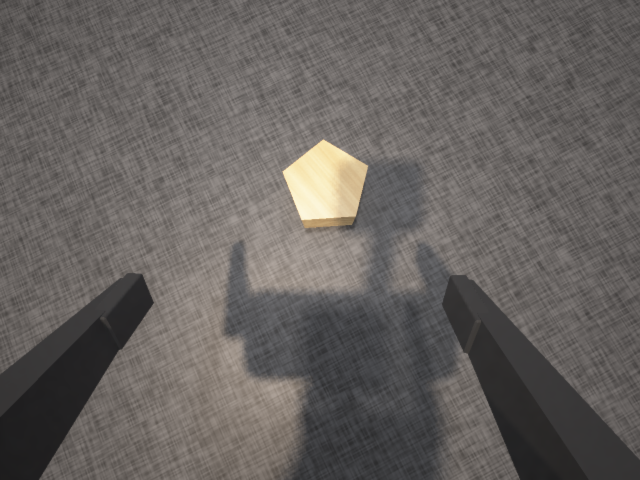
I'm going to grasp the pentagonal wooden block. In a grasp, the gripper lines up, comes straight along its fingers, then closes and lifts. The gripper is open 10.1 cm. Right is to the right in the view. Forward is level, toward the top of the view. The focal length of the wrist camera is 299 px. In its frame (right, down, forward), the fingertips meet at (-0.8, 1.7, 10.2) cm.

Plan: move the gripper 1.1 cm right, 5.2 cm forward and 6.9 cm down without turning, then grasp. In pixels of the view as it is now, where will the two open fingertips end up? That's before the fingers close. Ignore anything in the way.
(242, 197) and (413, 197)

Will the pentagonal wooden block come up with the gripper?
Yes
